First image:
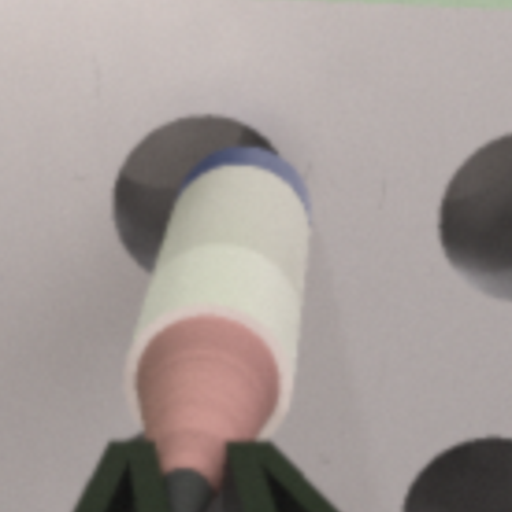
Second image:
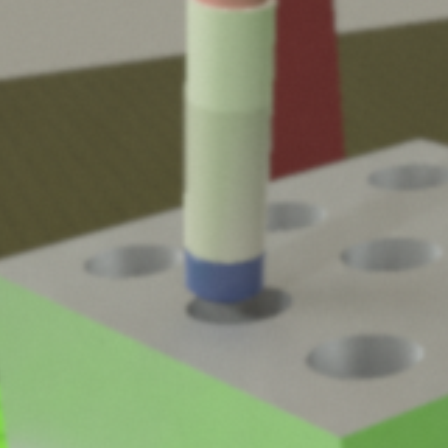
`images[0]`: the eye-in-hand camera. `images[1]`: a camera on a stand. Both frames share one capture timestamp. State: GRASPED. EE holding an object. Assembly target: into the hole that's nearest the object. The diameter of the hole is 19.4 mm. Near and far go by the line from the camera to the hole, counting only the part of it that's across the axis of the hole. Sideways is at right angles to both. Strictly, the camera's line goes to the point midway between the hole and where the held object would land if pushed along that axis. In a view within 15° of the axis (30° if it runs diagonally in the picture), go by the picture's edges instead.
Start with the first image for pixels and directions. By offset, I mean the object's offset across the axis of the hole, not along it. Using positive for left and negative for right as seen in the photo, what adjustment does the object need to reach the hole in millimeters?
+3.9 mm
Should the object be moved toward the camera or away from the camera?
toward the camera
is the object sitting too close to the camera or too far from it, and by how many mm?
too far from the camera, 1.8 mm
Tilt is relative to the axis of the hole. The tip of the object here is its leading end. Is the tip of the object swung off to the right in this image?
Yes.
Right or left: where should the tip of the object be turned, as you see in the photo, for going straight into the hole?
left
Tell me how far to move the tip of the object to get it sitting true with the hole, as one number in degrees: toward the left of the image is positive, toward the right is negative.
9°
